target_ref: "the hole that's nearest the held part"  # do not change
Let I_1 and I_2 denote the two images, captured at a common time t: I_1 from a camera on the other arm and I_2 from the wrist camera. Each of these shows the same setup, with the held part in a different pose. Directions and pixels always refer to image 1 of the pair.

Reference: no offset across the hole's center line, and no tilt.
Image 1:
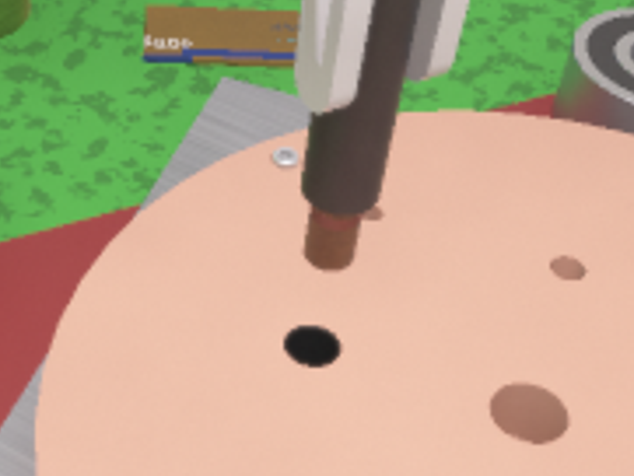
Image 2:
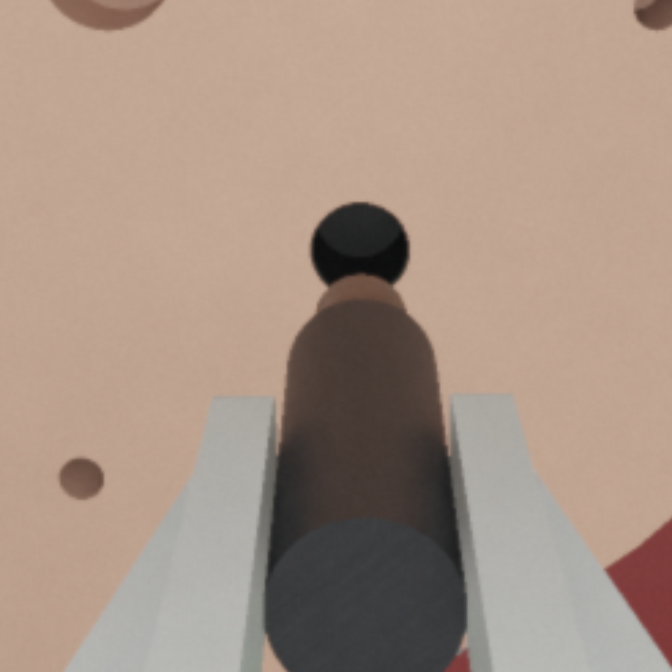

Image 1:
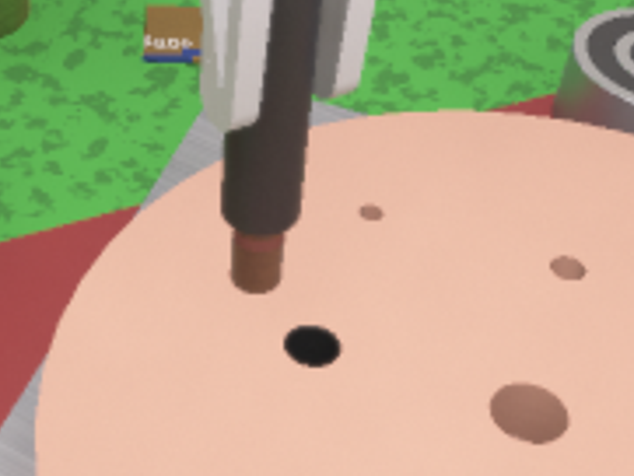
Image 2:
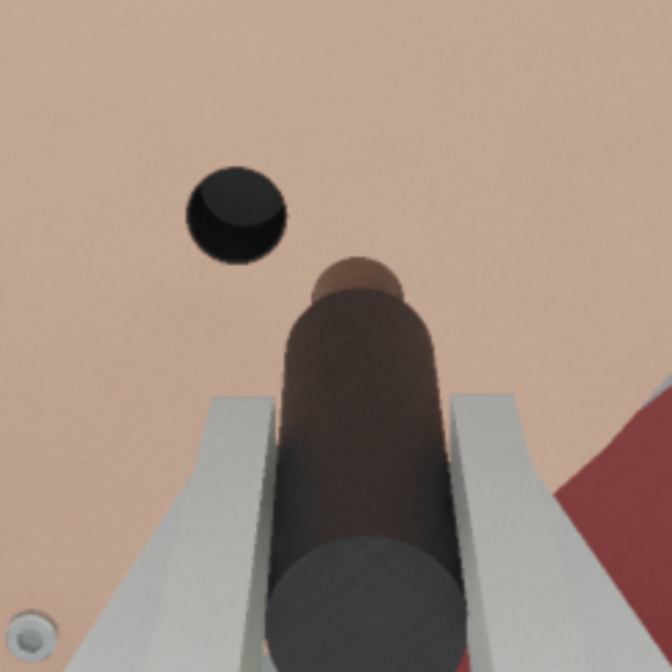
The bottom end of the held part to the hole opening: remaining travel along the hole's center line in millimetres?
20.5 mm

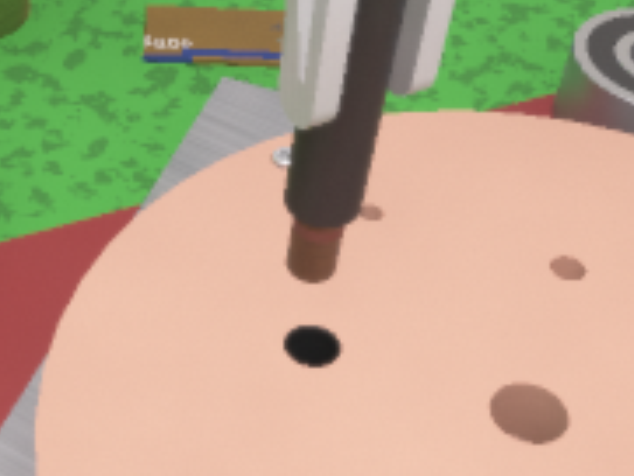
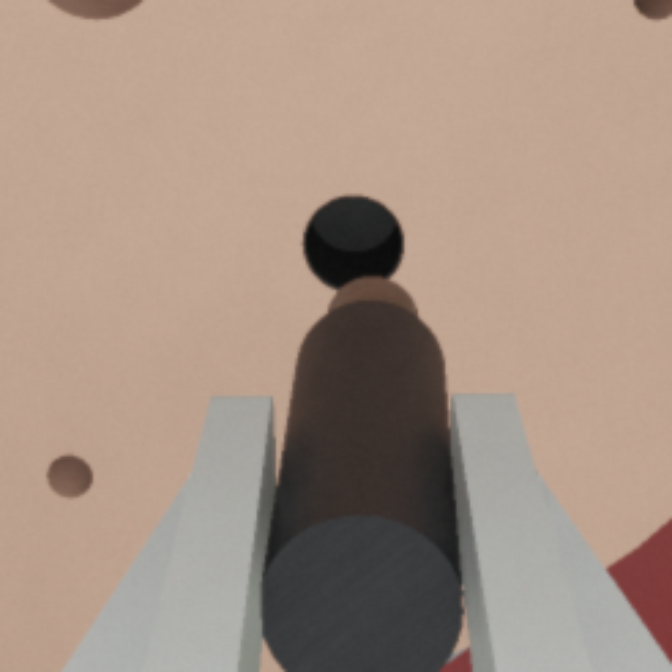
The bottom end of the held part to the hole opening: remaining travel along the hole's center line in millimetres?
19.4 mm
